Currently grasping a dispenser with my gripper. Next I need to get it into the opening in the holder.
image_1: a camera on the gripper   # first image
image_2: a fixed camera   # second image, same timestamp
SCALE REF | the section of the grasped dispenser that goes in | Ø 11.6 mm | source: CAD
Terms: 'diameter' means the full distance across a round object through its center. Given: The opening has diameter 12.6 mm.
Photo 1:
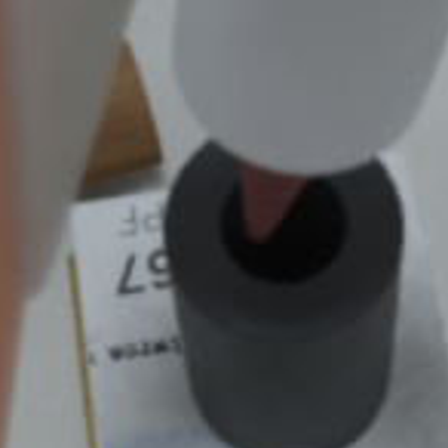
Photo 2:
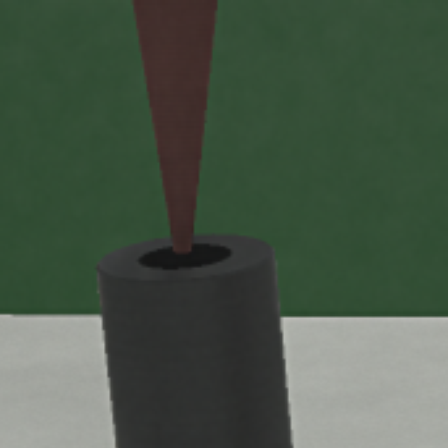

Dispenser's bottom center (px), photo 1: (259, 228)
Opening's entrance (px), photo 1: (283, 223)
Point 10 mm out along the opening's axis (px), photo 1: (281, 179)
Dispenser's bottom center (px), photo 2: (182, 251)
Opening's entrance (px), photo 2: (185, 256)
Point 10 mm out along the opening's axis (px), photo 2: (177, 182)
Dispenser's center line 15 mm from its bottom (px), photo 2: (179, 137)
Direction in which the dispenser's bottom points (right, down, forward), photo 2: [0.01, 0.96, 0.28]
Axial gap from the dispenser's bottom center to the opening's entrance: 1.4 mm
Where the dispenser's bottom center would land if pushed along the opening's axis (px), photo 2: (183, 261)
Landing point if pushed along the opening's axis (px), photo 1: (259, 234)

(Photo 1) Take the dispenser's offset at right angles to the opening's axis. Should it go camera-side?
No.

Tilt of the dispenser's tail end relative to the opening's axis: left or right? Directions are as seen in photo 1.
Right

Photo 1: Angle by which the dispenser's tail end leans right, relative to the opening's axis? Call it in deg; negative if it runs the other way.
7

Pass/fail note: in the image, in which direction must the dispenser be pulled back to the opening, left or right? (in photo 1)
Right

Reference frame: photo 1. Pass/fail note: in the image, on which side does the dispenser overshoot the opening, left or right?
Left

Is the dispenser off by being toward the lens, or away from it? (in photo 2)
Toward the lens, 2.6 mm.

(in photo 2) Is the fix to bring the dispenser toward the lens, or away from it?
Away from the lens, 2.6 mm.
